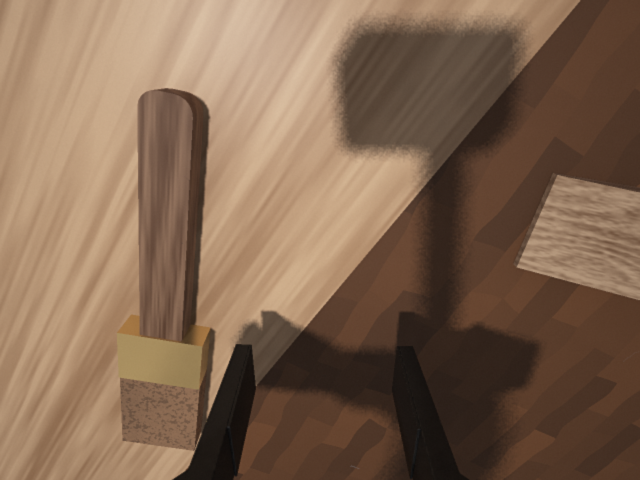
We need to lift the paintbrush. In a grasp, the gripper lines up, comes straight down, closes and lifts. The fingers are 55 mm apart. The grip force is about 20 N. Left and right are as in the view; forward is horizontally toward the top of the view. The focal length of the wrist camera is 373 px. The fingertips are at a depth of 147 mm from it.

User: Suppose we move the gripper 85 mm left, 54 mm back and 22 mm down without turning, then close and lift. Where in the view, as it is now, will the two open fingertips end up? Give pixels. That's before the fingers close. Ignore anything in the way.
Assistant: (104, 413) and (211, 414)

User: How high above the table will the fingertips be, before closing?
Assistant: 6 mm

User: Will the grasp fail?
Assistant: No.

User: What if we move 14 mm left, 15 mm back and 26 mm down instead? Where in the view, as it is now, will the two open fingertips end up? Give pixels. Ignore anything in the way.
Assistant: (237, 350) and (352, 352)

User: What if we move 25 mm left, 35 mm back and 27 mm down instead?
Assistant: (218, 380) and (328, 381)

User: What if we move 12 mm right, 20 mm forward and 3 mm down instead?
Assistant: (283, 321) and (428, 323)

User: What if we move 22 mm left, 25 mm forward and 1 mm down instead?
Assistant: (188, 313) and (338, 314)
